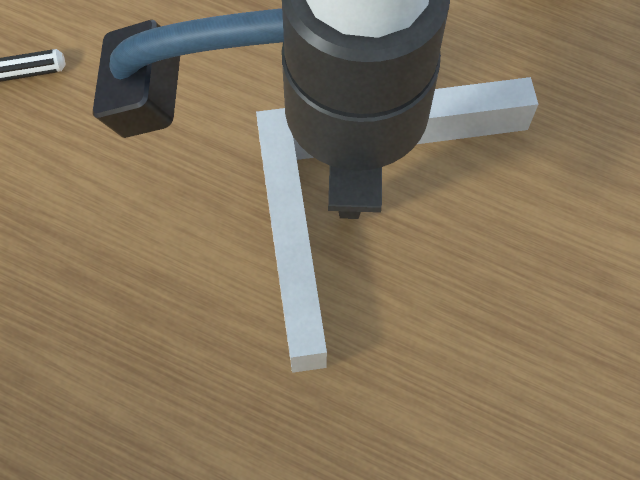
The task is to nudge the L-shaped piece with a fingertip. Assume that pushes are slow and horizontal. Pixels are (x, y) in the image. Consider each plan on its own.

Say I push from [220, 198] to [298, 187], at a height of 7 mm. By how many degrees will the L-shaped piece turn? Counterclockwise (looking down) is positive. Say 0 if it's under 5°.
0

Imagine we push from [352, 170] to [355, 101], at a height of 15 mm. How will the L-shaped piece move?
It slides along with almost no turn.

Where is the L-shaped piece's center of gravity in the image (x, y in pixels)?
[351, 176]
